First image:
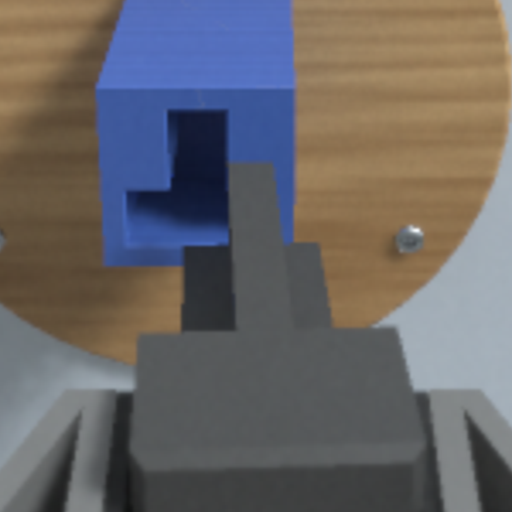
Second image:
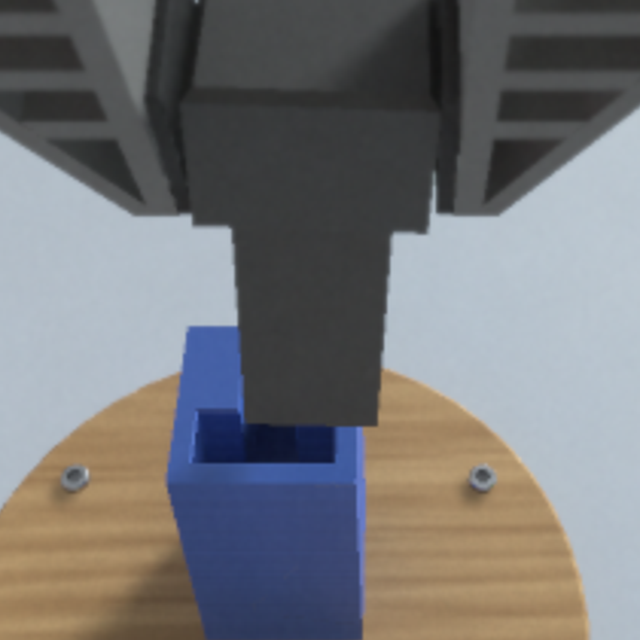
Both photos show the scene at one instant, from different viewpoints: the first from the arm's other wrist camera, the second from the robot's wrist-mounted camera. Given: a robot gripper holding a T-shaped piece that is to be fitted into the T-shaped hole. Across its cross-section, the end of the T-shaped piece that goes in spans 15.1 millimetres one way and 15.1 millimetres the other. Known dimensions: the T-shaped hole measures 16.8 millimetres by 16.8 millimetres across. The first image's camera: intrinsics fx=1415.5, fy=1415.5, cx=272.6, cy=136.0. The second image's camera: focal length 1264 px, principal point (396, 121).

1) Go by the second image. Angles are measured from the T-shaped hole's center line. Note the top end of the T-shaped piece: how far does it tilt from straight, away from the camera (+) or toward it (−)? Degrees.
-2°

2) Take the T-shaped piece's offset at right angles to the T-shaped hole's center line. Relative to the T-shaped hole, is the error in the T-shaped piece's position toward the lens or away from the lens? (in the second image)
Toward the lens

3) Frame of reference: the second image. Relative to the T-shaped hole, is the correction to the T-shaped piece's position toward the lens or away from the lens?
Away from the lens
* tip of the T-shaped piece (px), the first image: (250, 220)
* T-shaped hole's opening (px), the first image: (197, 179)
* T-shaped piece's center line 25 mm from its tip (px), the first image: (260, 341)
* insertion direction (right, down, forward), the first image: [0.00, -0.38, 0.93]
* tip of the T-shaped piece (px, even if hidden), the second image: (314, 372)
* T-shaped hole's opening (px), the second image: (267, 400)
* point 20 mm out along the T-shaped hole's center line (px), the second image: (254, 303)
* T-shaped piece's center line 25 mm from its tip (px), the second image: (315, 242)
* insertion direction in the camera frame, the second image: [0.00, 0.70, 0.71]
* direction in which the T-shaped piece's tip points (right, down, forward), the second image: [-0.05, 0.69, 0.73]
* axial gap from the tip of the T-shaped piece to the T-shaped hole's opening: 8.2 mm
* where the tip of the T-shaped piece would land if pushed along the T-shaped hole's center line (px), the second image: (317, 409)
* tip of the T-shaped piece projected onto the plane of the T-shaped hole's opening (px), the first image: (251, 190)

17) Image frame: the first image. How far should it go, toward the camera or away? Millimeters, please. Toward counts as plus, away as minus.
+0.8 mm

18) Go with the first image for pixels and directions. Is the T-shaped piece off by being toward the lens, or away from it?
Away from the lens, 0.8 mm.

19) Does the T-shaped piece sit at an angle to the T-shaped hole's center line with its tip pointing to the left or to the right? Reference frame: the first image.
left

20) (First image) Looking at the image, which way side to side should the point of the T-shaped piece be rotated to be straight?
Right
